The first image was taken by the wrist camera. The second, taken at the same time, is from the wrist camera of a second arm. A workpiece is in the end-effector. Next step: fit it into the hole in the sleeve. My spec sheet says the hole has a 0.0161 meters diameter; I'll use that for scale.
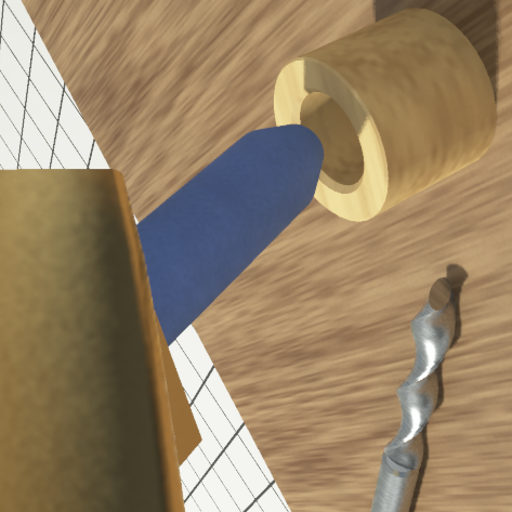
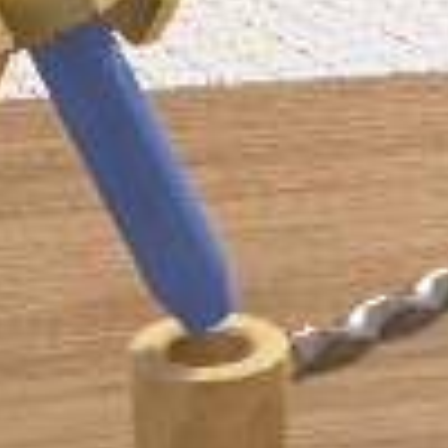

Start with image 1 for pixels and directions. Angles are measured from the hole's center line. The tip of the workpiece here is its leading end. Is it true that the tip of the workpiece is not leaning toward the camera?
Yes
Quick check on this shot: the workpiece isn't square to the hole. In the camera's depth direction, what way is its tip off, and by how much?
Away from the camera, 24.4°
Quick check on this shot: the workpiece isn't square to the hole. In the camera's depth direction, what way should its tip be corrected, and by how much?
Toward the camera, 24.4°
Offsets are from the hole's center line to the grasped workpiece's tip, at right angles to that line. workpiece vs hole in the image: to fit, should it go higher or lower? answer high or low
low
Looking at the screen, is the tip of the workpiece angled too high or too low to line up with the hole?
Too high
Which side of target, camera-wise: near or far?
Far.
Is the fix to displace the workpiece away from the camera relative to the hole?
No
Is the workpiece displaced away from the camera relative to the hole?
Yes
